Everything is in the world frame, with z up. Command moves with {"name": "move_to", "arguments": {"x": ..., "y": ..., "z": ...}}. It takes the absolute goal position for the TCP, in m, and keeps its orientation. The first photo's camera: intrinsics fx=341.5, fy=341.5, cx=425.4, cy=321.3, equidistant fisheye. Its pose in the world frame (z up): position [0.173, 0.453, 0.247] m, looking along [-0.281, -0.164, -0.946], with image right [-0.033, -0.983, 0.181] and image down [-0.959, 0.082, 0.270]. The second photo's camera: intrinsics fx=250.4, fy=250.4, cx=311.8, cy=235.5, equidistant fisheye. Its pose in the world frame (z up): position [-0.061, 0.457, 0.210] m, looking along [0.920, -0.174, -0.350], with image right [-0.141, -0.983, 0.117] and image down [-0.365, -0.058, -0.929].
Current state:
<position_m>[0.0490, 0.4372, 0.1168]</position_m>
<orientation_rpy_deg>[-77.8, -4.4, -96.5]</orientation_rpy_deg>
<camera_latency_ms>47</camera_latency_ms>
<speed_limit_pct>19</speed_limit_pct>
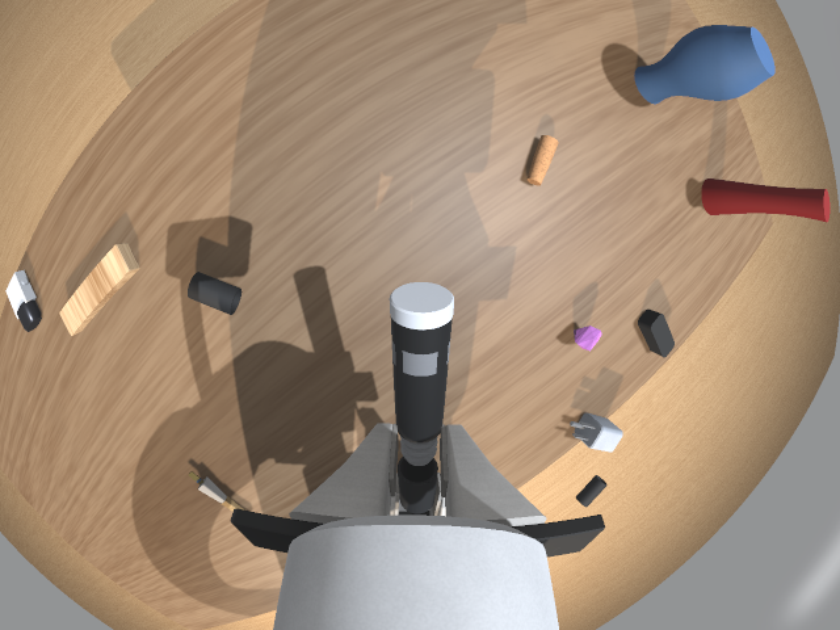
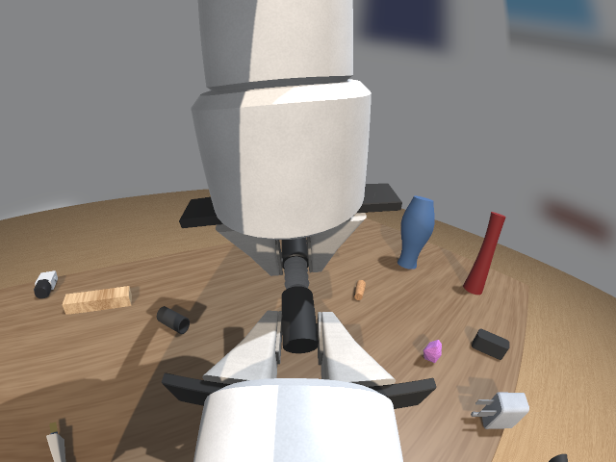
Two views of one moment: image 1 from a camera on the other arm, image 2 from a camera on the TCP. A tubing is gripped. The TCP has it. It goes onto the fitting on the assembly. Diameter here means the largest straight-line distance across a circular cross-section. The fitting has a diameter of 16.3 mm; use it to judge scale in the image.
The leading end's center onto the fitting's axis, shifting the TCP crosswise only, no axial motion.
{"name": "move_to", "arguments": {"x": 0.0499, "y": 0.4363, "z": 0.1141}}
